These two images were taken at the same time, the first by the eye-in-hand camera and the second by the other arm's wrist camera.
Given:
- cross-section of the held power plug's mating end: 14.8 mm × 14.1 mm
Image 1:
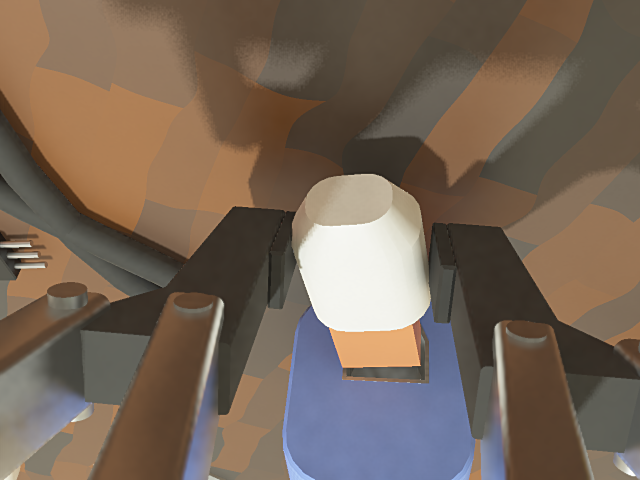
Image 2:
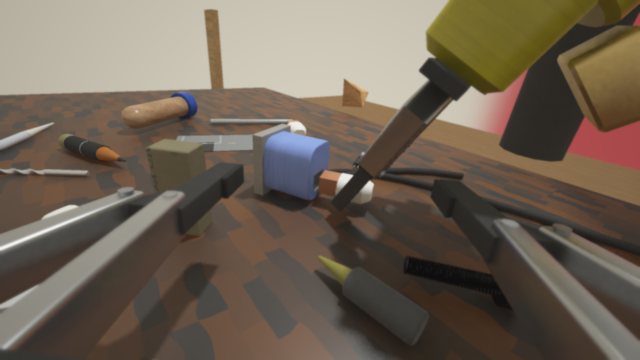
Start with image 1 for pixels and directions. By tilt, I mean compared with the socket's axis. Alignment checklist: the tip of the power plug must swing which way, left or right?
left
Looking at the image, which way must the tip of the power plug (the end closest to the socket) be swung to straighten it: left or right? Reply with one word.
left
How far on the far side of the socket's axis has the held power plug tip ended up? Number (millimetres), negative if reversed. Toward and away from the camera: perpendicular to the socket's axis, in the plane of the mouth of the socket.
0.7
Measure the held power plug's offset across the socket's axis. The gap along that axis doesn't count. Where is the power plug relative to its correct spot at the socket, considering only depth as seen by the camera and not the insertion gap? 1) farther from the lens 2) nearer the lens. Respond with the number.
1
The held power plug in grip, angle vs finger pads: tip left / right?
right
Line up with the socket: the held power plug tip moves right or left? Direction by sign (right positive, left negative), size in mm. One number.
0.7
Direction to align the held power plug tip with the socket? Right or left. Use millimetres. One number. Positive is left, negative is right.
-0.7
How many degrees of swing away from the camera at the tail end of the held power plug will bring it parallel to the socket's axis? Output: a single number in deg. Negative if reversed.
0
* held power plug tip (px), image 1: [382, 336]
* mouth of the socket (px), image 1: [386, 346]
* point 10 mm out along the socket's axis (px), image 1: [386, 317]
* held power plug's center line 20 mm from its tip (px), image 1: [366, 272]
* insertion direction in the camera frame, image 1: [0.06, 0.65, 0.76]
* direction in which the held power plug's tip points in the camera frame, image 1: [0.20, 0.65, 0.73]
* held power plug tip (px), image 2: [321, 182]
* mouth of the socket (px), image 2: [318, 180]
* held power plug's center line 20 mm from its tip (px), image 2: [347, 187]
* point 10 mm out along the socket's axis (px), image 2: [330, 184]
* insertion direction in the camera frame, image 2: [-0.90, -0.25, 0.36]
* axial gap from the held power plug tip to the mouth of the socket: 2.5 mm
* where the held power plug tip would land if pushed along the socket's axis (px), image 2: [318, 181]
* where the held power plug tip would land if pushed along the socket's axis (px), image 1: [382, 343]
